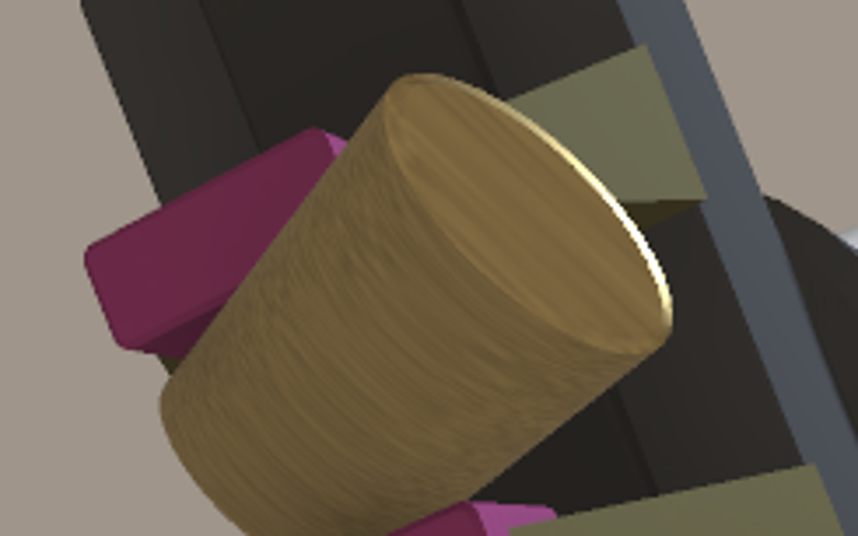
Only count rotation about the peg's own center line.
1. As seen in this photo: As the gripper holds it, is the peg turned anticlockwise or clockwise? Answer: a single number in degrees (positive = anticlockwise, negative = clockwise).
26
